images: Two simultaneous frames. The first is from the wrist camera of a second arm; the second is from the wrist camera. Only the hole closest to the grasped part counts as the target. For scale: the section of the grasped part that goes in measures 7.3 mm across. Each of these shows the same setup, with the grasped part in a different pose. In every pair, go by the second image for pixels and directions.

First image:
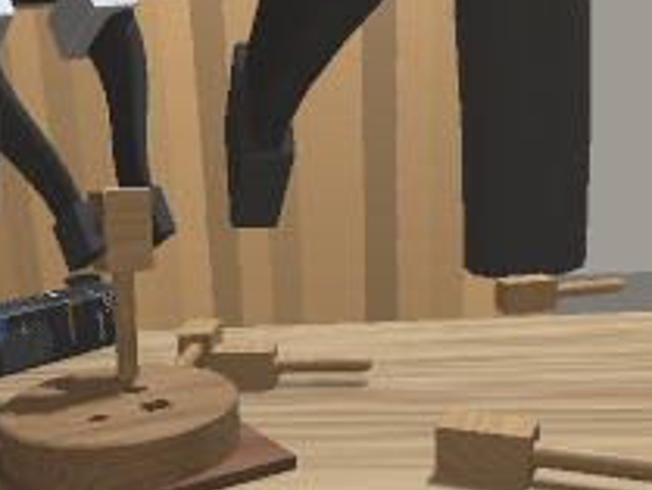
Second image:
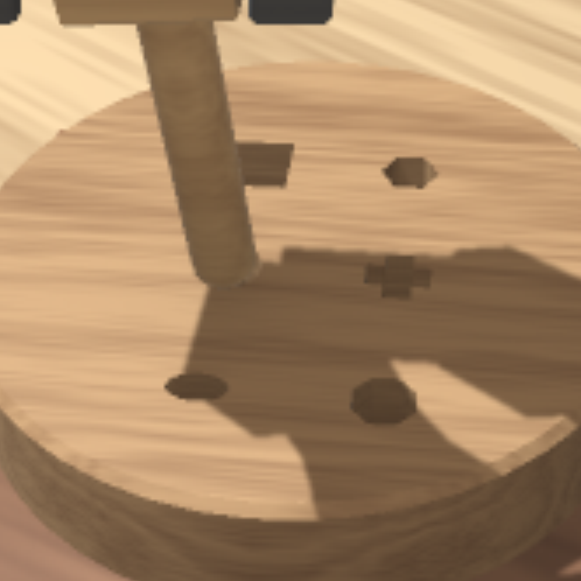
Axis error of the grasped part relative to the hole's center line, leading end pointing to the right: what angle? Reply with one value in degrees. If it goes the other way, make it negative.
5
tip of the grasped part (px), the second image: (228, 278)
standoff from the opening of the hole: 0.0015 m

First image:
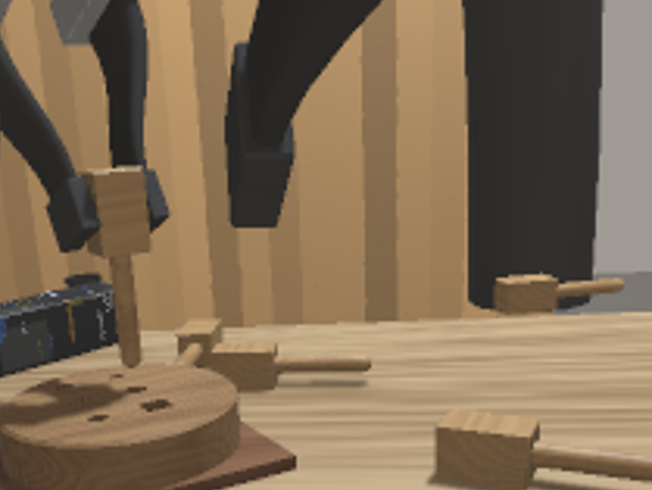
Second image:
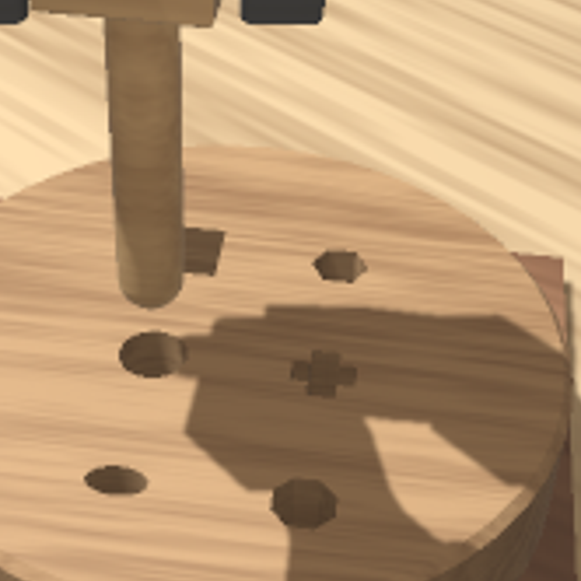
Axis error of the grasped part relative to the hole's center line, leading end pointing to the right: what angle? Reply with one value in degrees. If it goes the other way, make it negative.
0
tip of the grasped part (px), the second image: (151, 300)
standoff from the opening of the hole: 0.0081 m

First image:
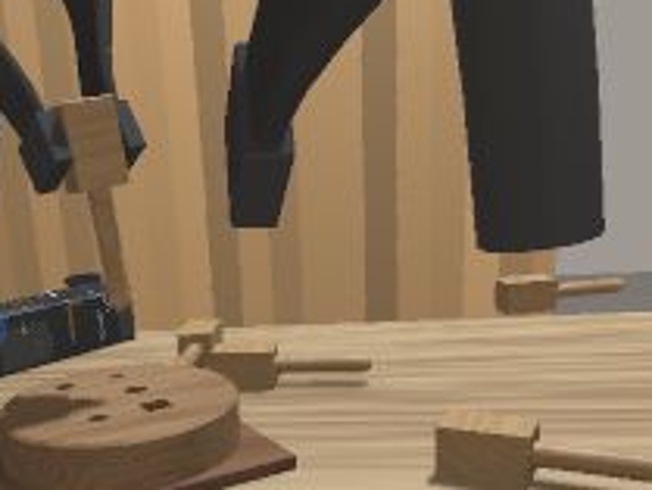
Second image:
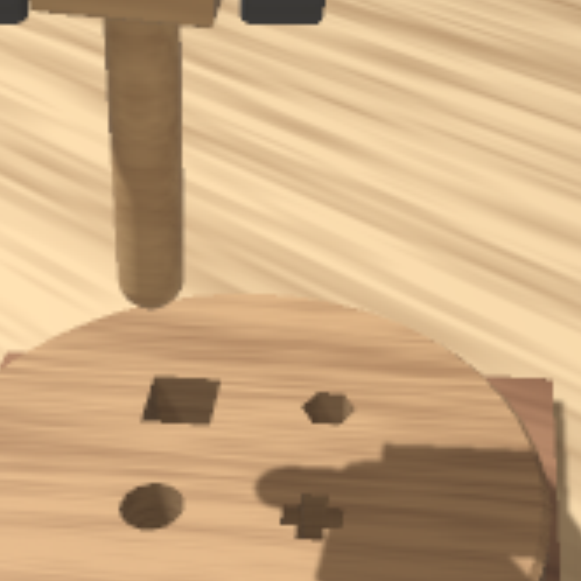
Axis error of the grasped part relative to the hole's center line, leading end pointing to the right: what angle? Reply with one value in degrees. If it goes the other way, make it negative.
-4
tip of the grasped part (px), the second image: (151, 300)
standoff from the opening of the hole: 0.0292 m

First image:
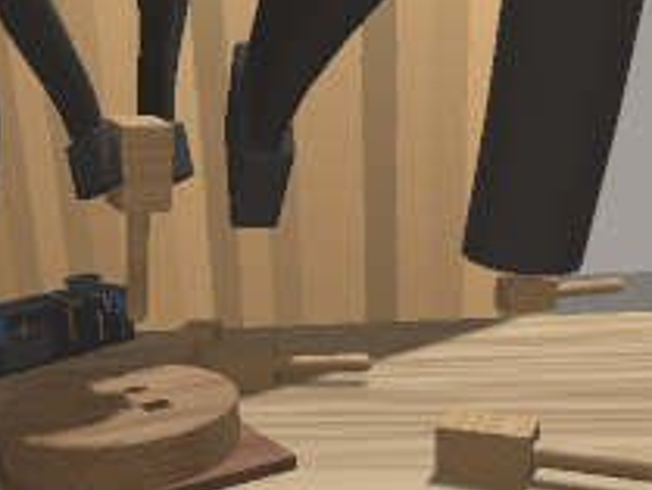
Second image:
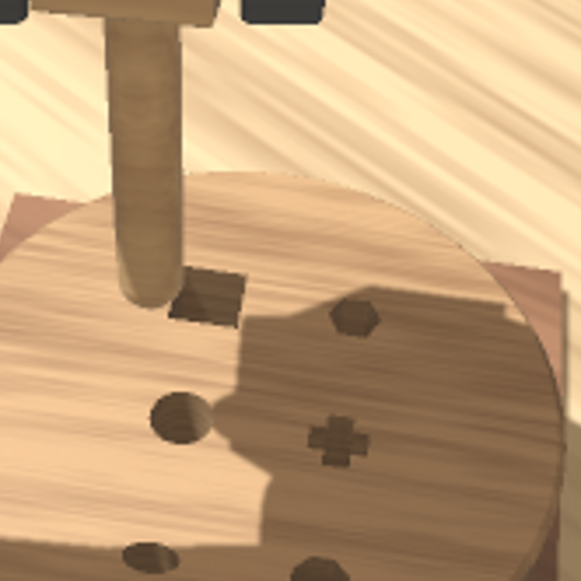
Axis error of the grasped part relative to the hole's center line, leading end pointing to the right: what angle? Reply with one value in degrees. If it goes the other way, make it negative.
1
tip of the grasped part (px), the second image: (151, 300)
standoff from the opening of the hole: 0.0231 m
